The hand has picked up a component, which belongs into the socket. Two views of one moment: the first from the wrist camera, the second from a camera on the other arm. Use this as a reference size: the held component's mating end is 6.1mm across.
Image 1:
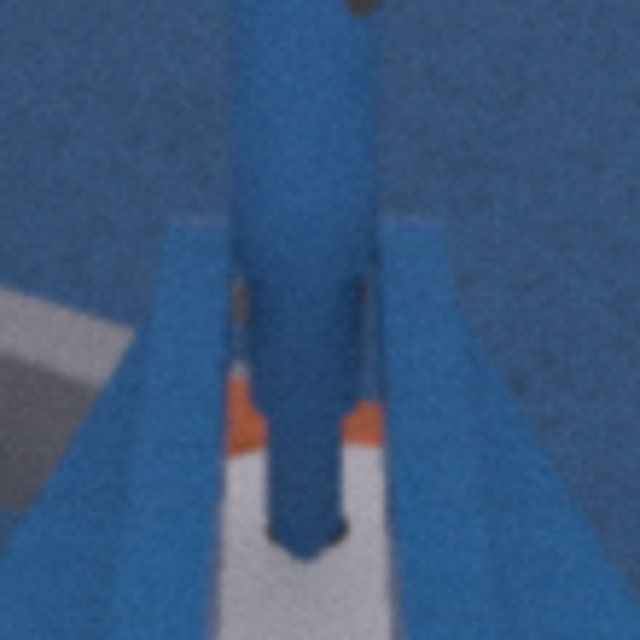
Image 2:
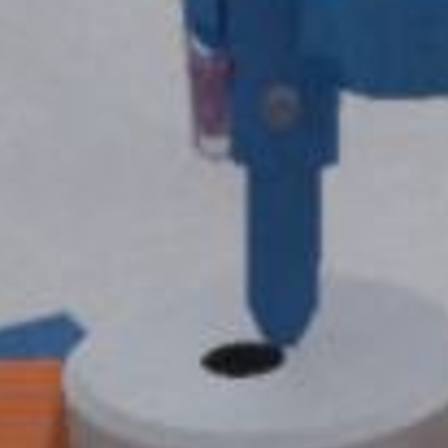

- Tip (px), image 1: [304, 551]
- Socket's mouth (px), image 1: [307, 527]
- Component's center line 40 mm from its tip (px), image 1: [304, 114]
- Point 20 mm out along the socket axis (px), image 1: [299, 309]
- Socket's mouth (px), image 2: [243, 359]
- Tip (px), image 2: [282, 343]
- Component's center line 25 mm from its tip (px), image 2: [285, 38]
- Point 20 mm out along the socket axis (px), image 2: [225, 121]
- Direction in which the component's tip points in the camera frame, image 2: [-0.05, 0.94, 0.35]
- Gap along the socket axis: 0.3 mm
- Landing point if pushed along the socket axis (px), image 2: [282, 346]
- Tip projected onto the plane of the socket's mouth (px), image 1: [304, 555]
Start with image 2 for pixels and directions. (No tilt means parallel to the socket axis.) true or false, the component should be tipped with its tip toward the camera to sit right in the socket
false
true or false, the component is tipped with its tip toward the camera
true
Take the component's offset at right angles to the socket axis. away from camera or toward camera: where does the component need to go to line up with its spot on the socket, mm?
toward camera, 1.9 mm
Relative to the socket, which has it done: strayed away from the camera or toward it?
away
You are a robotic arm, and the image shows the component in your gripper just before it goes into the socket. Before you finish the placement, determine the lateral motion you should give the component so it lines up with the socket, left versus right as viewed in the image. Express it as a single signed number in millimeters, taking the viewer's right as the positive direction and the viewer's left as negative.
-3.2 mm
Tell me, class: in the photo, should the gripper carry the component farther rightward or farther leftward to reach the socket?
It should carry it farther leftward.
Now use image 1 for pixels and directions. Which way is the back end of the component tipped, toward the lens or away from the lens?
Toward the lens
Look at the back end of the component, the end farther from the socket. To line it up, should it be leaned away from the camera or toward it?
Away
